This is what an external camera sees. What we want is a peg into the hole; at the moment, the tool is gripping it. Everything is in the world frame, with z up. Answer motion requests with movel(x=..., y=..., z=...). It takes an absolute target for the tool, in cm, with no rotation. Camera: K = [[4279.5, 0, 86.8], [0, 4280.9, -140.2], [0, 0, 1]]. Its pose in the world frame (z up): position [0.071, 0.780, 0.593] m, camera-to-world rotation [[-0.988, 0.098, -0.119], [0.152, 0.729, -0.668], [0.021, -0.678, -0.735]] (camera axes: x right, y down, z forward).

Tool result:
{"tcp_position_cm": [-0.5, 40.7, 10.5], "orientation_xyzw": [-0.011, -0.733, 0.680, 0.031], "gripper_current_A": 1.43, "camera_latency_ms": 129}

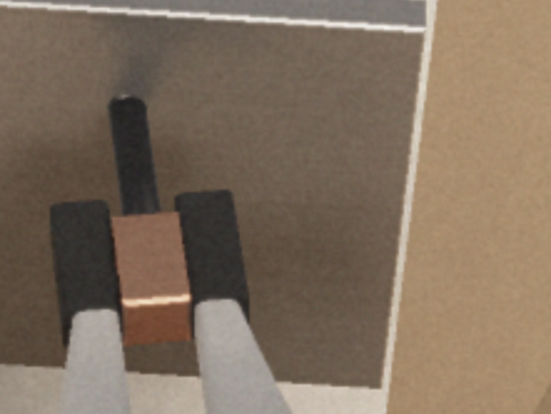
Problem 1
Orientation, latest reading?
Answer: [-0.011, -0.733, 0.680, 0.031]
